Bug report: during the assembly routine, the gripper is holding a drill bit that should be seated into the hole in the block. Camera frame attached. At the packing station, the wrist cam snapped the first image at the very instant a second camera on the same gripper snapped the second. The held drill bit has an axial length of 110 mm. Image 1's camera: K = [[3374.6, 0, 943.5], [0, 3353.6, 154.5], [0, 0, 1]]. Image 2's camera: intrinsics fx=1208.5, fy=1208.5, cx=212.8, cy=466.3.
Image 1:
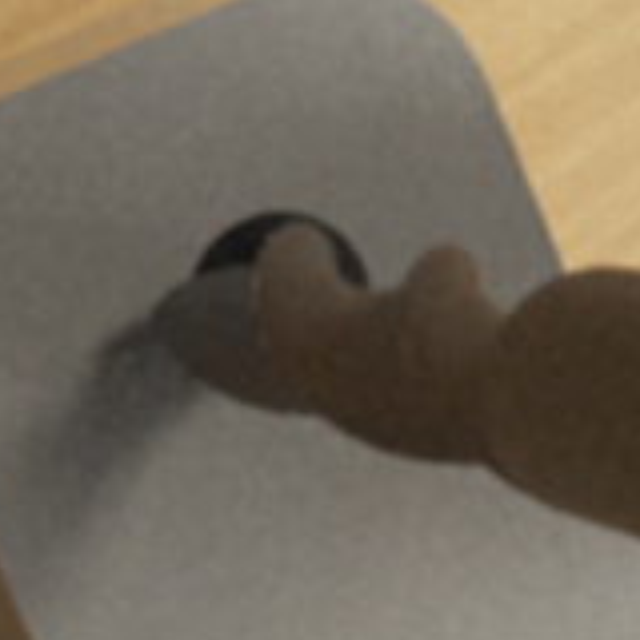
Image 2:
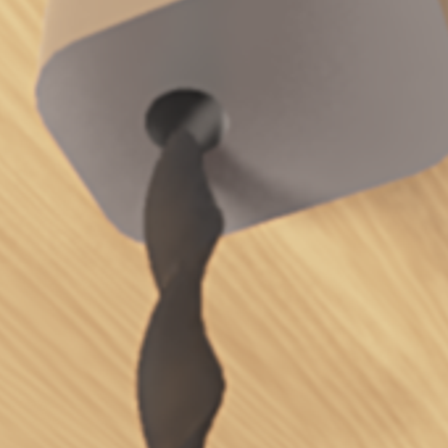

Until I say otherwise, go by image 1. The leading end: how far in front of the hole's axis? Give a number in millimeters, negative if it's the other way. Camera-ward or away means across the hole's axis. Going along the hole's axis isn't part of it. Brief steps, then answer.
Image 1: leading end at (240, 307), hole at (280, 304)
Image 2: leading end at (185, 159), hole at (186, 123)
Let g be the gap along the axis, d the offset away from image 1's camera, and s the offset downward in image 1
s ≈ 0.7 mm
In image 1 it looks -2.2 mm out along the axis: 0.27 g + 0.96 d - 0.01 s = -2.2
In image 2 it looks 4.7 mm out along the axis: 0.62 g - 0.77 d + 0.15 s = 4.7
Solving: g = 3.4 mm, d = -3.2 mm
Final answer: +3.2

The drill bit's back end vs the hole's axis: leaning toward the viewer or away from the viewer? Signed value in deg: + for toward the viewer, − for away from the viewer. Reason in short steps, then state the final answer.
If it were straight, the drill bit would be seen about 15° from end-on
It's seen about 14° from end-on
Its back end leans 15 - 14 = 1° toward the viewer, so its leading end points away from the viewer
Final answer: +1
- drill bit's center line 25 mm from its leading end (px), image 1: (360, 335)
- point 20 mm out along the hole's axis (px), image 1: (380, 325)
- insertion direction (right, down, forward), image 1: [-0.45, -0.02, 0.89]
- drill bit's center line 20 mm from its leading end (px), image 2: (183, 265)
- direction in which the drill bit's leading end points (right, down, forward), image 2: [0.00, -0.82, 0.58]
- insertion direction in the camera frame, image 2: [0.00, -0.81, 0.59]
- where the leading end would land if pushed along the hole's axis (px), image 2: (186, 143)
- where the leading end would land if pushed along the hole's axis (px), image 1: (225, 303)
